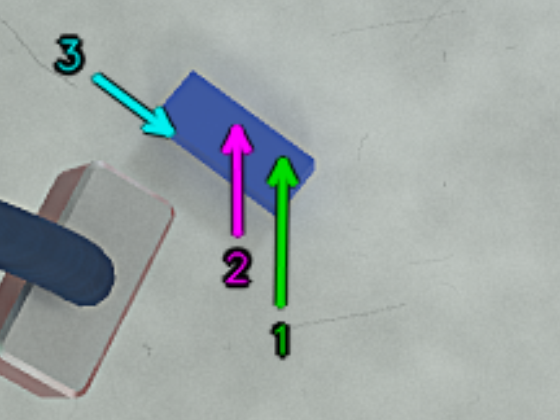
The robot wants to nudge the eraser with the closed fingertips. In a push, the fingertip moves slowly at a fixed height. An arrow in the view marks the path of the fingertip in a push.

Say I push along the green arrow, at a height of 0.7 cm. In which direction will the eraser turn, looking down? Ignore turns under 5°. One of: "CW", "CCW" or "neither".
CCW
